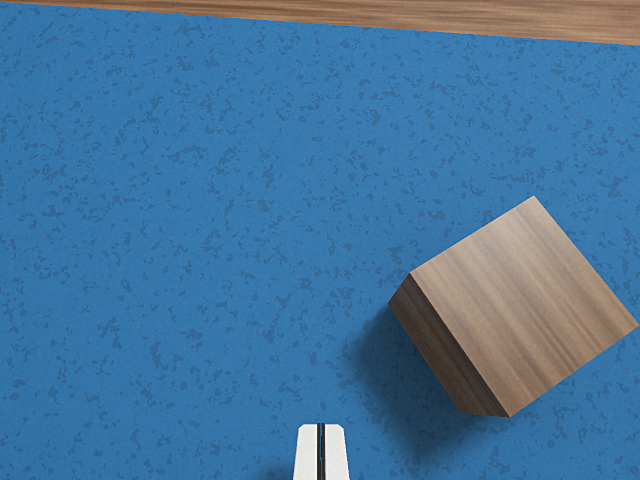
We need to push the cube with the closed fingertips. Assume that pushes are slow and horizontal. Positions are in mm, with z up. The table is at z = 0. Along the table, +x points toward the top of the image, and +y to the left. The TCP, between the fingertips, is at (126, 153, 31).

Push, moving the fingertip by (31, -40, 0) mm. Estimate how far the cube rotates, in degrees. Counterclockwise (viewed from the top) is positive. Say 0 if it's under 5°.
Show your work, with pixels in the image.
The push goes from (320, 431) to (462, 314).
In the image, it goes mostly right.
The center of mass is at (494, 312). Projected to the push's height, it's at (505, 307).
The push's line passes above the center of mass.
Pushing right, above the center of mass, turns it clockwise.
Answer: -6

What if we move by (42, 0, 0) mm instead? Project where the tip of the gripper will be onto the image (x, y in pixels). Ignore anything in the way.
(320, 277)

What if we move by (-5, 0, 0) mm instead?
(320, 452)

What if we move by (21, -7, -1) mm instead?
(344, 349)

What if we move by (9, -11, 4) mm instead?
(363, 397)
